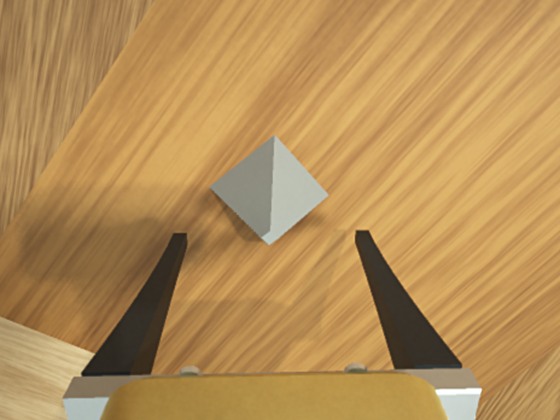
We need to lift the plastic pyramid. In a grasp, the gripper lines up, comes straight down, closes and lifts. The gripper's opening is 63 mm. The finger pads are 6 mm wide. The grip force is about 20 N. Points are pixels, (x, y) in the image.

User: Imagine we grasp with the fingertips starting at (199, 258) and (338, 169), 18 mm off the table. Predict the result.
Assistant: It's held firmly, and lifts cleanly.
